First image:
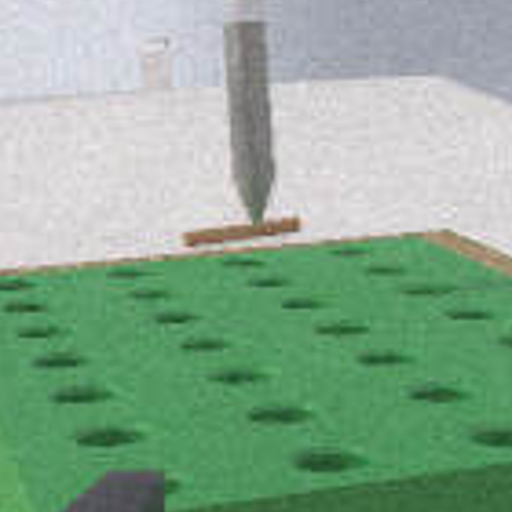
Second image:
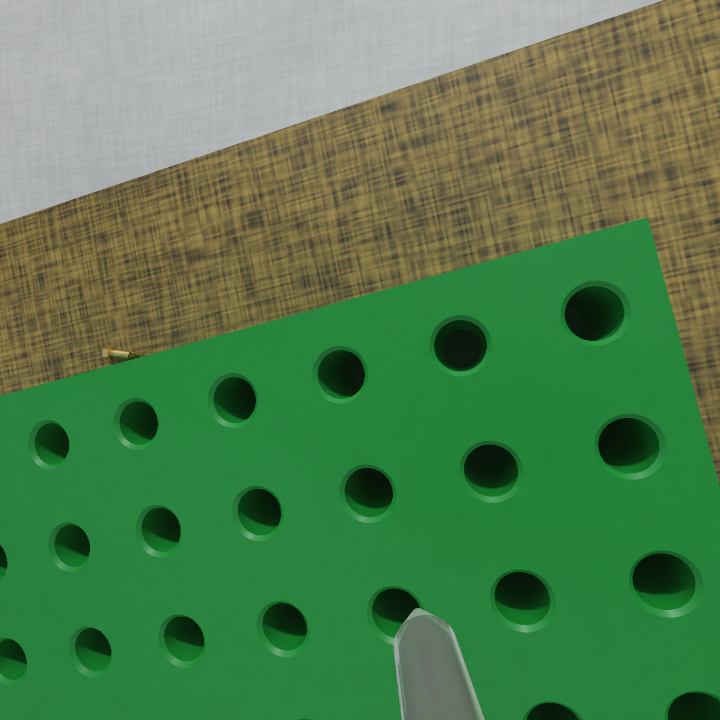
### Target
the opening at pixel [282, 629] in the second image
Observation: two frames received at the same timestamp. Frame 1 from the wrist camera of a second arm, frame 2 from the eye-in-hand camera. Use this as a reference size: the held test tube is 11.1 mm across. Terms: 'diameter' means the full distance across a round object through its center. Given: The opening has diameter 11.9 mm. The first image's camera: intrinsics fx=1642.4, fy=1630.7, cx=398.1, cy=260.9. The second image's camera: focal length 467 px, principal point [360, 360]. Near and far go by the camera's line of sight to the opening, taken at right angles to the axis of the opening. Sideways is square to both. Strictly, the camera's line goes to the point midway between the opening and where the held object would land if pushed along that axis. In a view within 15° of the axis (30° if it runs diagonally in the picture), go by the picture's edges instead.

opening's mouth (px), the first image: [345, 327]
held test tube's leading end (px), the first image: [256, 224]
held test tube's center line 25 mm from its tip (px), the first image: [249, 115]
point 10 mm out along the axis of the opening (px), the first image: [343, 280]
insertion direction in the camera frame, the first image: [0.04, 0.98, 0.18]
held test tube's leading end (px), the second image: [418, 615]
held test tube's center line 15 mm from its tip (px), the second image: [429, 665]
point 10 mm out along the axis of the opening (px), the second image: [266, 654]
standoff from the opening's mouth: 17.5 mm
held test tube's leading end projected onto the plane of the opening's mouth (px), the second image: [425, 574]
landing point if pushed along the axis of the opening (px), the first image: [261, 299]
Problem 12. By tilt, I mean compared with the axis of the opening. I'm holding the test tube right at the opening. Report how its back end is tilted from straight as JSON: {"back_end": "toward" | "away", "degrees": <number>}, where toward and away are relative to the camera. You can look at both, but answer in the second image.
{"back_end": "toward", "degrees": 6}
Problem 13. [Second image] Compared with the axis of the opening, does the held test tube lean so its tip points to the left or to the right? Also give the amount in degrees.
12° left
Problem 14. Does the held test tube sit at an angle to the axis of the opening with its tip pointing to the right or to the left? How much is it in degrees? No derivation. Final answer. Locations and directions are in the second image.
12° left
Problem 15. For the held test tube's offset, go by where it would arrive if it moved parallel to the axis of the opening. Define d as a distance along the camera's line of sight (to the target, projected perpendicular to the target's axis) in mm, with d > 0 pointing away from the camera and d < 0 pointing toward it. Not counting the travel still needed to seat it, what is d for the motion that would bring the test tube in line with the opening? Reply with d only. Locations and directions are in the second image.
30.2
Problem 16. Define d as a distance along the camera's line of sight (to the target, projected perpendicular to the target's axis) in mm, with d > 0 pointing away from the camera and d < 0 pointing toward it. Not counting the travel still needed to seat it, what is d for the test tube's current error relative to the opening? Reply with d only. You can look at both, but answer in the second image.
-30.2
